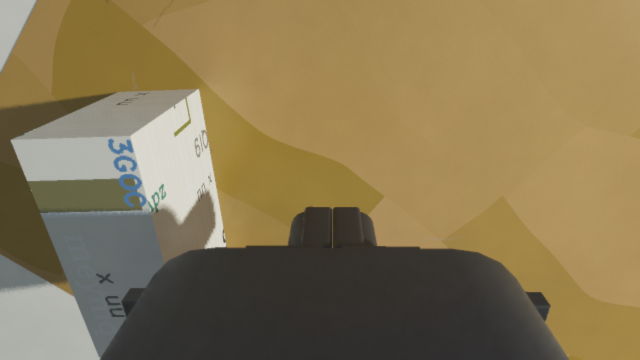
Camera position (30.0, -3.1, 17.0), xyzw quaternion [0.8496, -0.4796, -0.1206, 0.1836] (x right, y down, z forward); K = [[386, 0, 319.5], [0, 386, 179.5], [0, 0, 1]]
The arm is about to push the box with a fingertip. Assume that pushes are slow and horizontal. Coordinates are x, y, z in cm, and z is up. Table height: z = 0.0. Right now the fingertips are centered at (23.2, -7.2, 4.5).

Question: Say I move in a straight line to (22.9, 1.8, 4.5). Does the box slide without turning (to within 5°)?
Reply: No

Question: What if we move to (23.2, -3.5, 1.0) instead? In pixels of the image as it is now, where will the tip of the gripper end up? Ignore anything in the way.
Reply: (261, 148)

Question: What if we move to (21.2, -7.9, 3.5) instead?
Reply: (320, 258)

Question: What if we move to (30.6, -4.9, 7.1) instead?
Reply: (410, 18)

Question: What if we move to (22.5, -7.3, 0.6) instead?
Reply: (324, 197)

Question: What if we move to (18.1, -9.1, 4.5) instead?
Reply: (308, 332)

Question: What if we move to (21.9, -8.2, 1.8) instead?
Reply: (334, 226)

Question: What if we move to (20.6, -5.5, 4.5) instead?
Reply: (259, 257)

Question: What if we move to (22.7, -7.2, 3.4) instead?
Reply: (325, 224)
